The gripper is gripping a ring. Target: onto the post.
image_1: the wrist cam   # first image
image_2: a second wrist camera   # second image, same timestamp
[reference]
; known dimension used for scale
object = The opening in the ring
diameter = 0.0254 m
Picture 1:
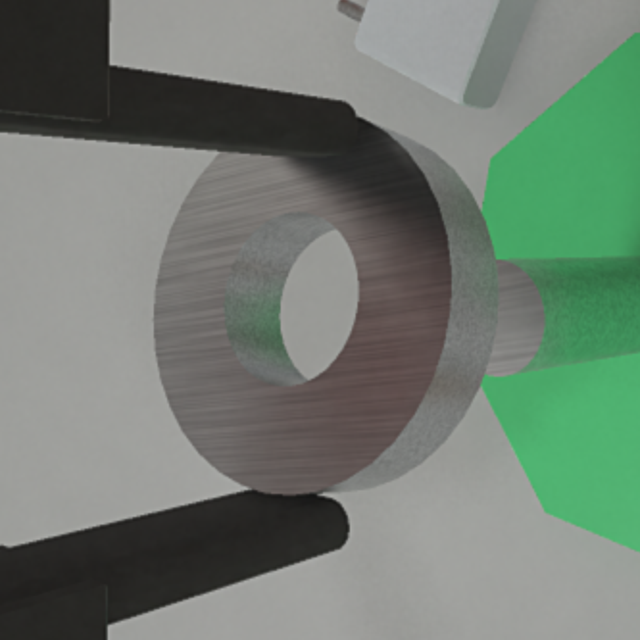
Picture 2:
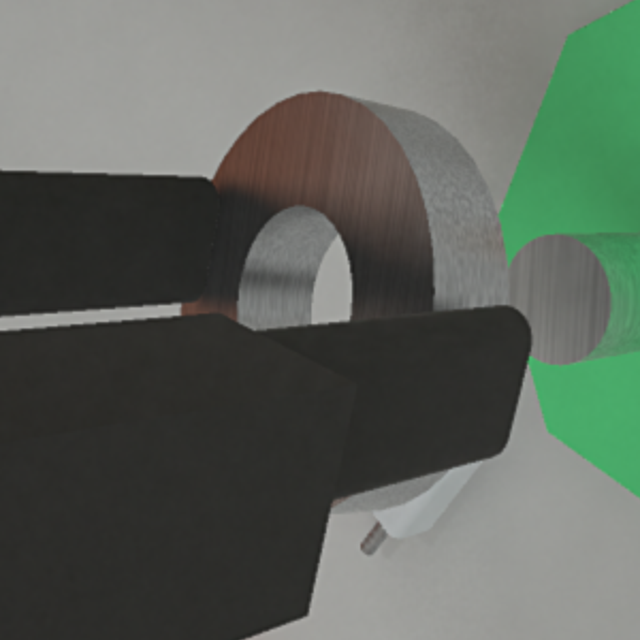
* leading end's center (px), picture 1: (342, 308)
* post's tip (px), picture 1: (495, 318)
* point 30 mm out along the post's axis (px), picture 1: (389, 328)
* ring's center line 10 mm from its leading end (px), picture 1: (300, 300)
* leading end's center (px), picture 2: (366, 307)
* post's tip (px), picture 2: (555, 299)
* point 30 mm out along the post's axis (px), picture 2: (438, 311)
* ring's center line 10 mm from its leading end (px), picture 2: (307, 302)
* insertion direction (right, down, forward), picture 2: [0.61, -0.04, 0.79]
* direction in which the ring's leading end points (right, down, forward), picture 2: [0.71, 0.08, 0.70]
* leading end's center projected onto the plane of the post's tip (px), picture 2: (536, 291)
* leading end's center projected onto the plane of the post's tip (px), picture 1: (496, 297)

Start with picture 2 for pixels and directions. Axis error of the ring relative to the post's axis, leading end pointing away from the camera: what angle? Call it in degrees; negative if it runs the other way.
-7

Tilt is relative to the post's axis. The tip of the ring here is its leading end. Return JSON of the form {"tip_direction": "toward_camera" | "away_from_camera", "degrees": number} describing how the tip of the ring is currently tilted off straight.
{"tip_direction": "toward_camera", "degrees": 7}

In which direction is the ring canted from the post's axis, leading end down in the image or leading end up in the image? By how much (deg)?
8° down

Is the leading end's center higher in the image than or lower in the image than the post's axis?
higher

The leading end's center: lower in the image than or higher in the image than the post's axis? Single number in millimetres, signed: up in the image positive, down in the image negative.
2

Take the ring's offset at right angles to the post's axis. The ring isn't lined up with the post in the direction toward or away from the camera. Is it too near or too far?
Too far

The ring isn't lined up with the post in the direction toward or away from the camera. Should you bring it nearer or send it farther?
Nearer
